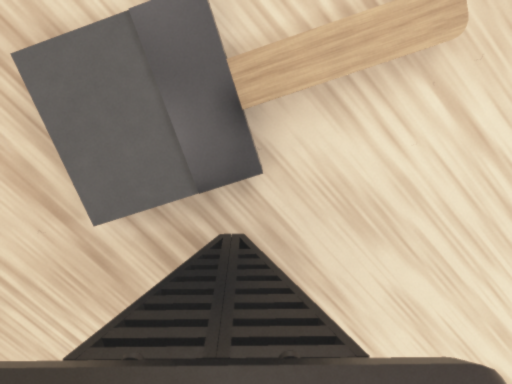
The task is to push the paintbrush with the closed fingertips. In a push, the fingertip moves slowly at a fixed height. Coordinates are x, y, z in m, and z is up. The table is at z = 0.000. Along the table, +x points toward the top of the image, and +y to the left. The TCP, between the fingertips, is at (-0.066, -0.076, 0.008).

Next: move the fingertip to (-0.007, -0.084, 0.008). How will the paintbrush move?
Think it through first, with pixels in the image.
The push goes from (232, 250) to (251, 105).
In the image, it goes mostly up.
The center of mass is at (205, 95).
The push's line passes right of the center of mass.
Pushing up, right of the center of mass, turns it counterclockwise.
Answer: It slides, and turns counterclockwise by about 20° (seen from above).

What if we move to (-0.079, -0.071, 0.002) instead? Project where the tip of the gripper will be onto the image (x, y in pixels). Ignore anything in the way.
(223, 270)

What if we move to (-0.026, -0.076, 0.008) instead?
(230, 156)
